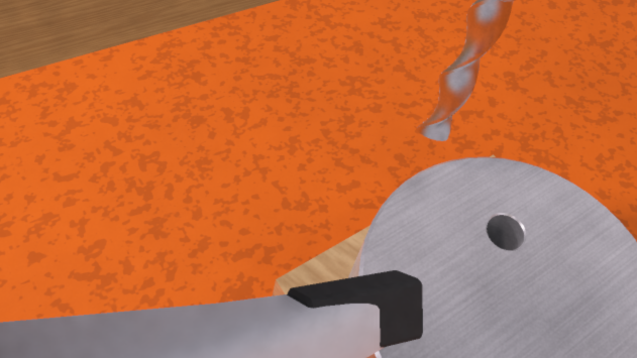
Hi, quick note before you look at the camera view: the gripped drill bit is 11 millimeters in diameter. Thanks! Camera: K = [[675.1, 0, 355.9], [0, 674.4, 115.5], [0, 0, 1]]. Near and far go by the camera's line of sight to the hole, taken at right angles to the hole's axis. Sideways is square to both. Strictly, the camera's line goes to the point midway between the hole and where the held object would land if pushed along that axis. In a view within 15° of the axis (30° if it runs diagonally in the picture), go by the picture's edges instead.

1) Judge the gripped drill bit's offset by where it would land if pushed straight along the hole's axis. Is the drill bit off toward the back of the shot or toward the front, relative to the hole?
Toward the back
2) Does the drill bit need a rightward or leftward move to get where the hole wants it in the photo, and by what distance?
Rightward, 37 mm
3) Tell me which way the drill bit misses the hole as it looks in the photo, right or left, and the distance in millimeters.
Left, 37 millimeters
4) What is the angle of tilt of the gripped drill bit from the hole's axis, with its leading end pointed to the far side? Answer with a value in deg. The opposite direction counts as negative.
0
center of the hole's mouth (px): [506, 231]
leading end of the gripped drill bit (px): [432, 133]
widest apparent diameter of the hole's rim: 40 px
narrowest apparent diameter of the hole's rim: 32 px
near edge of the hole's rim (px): [498, 245]
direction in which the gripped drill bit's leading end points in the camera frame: [-0.18, 0.59, 0.79]
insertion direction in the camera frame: [-0.18, 0.59, 0.79]
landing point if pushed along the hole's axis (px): [421, 155]
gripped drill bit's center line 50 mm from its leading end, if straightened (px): [481, 29]
